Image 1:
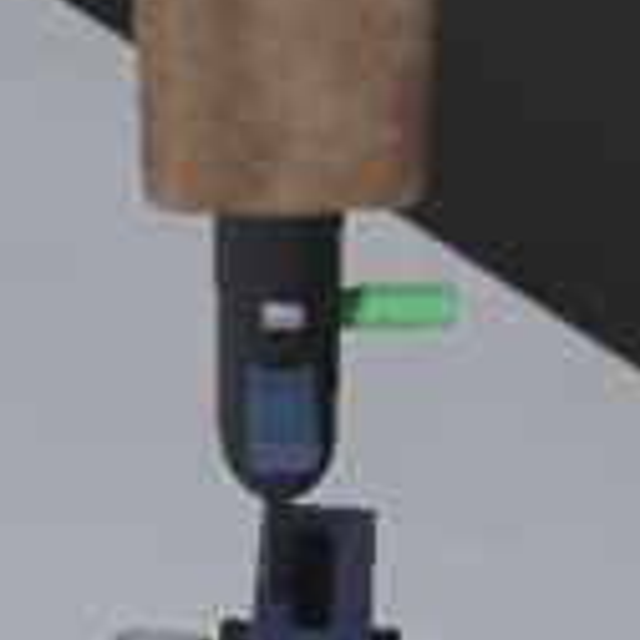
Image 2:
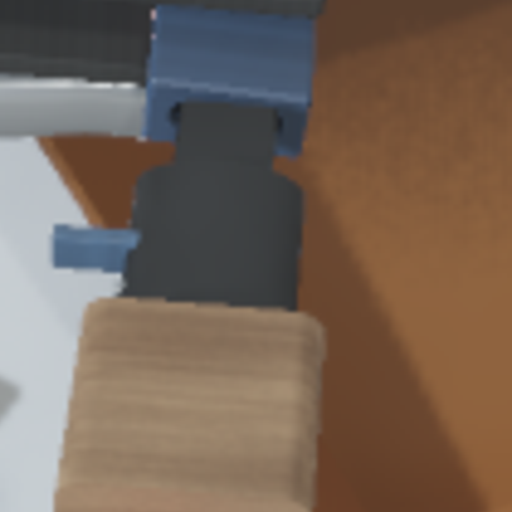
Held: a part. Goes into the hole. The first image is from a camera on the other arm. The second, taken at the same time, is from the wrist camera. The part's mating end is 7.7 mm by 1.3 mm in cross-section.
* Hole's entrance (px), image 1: (314, 574)
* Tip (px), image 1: (276, 557)
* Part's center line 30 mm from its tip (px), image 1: (279, 78)
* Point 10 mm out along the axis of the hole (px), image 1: (324, 431)
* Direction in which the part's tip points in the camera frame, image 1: [0.02, 0.72, 0.69]
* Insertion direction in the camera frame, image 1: [-0.02, 0.74, 0.68]
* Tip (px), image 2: (229, 109)
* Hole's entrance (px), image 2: (225, 121)
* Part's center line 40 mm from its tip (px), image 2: (186, 491)
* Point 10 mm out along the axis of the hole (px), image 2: (219, 210)
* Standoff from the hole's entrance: 1.0 mm
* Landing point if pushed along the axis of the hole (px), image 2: (230, 100)
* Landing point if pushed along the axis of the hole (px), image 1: (275, 571)
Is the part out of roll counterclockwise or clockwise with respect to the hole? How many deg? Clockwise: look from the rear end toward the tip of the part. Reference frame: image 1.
Counterclockwise, 5 degrees
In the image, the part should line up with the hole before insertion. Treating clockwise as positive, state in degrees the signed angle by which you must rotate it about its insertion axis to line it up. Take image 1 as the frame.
+5°
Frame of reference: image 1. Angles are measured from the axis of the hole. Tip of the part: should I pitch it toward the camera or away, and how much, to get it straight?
Toward, 2°
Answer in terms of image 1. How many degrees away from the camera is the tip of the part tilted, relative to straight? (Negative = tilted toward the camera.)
2°
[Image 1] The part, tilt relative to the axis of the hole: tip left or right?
Right
